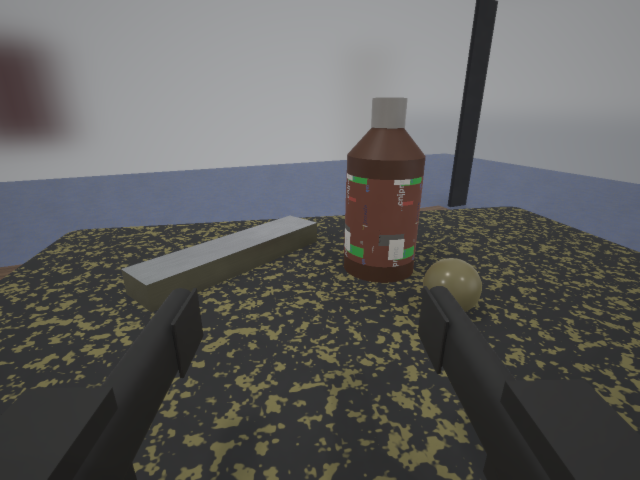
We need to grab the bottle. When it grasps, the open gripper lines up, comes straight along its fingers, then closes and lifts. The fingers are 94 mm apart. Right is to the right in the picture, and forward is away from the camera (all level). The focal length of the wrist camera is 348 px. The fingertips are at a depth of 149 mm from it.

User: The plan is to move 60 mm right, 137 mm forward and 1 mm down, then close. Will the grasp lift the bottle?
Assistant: No

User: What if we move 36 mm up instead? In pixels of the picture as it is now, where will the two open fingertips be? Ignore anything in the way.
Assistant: (189, 233) and (429, 231)

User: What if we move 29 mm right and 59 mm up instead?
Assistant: (259, 173) and (513, 173)

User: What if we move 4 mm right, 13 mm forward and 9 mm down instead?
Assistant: (221, 313) and (419, 311)
